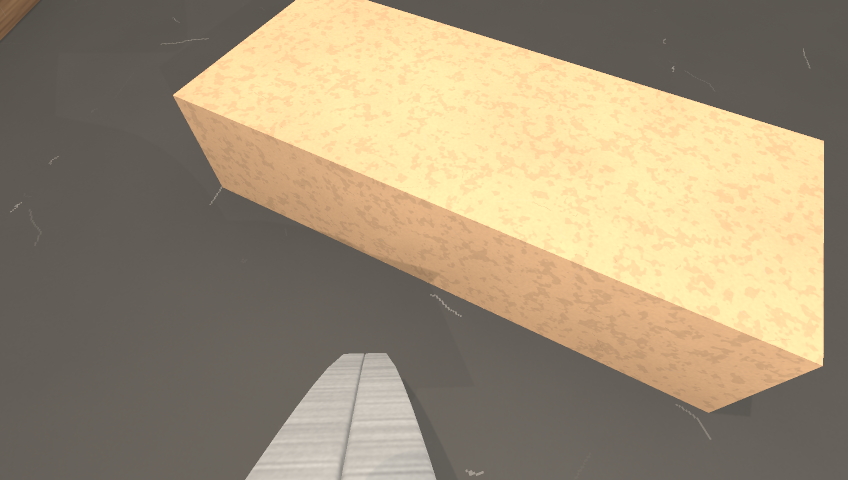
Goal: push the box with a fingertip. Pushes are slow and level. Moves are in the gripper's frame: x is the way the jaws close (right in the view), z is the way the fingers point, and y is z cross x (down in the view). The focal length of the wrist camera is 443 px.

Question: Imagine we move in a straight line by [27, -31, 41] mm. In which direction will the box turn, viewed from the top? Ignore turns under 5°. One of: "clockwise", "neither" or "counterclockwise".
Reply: neither
